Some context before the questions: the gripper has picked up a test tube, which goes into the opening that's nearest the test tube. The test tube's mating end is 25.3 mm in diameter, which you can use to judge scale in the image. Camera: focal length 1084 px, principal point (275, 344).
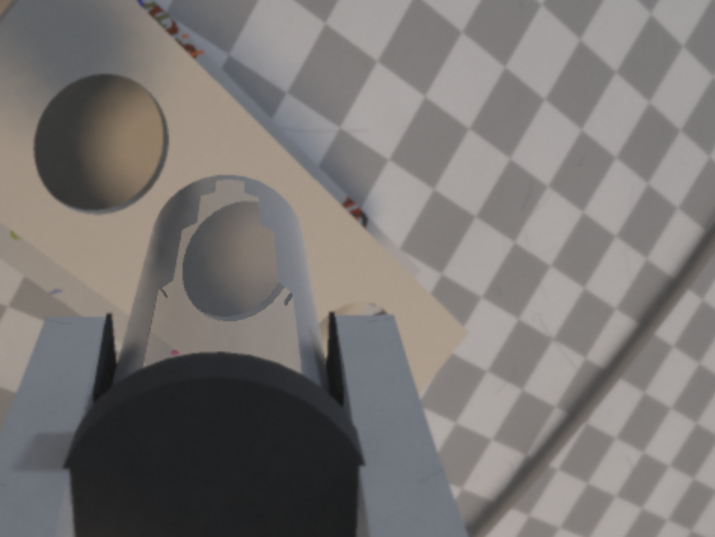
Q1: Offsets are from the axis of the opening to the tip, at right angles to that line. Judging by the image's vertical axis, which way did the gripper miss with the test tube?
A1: Down
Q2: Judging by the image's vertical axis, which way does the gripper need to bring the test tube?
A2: Up
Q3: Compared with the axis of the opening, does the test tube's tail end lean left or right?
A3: left
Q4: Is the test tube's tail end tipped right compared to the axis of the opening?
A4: no
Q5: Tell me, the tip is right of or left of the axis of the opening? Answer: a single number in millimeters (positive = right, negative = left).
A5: 5.2
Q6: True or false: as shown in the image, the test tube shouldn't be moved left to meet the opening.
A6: False
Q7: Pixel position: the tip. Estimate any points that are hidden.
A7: (227, 248)
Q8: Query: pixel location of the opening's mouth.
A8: (103, 146)
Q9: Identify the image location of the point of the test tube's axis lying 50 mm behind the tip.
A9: (222, 377)
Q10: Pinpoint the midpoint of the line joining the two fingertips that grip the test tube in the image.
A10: (222, 364)
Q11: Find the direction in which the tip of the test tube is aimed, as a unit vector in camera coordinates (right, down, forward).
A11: [-0.03, -0.39, 0.92]
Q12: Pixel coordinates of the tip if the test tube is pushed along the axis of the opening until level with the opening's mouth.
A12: (131, 180)
